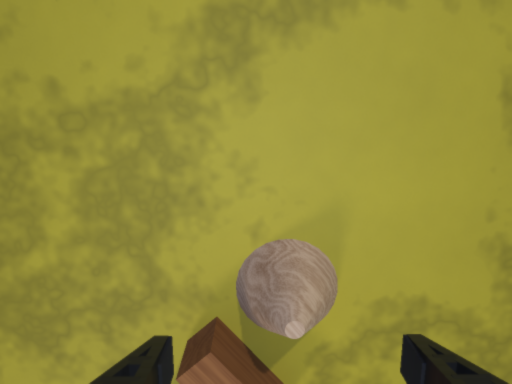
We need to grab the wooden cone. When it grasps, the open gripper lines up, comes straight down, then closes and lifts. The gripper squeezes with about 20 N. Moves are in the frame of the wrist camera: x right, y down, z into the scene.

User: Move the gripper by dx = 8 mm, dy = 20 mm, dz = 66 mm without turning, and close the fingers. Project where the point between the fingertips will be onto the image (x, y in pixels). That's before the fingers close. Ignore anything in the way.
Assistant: (292, 335)

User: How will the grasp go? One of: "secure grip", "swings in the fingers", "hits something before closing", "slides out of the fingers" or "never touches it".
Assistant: never touches it

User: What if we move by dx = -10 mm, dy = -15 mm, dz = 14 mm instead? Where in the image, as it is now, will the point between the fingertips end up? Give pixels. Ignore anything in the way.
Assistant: (256, 293)

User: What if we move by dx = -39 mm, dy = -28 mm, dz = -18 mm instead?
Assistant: (146, 278)

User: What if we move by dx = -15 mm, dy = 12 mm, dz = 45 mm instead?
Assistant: (245, 336)

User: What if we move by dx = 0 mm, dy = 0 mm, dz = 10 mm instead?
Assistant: (284, 340)

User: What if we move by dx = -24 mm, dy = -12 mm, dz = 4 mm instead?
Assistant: (213, 312)

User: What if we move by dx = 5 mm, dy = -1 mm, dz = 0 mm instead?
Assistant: (303, 349)
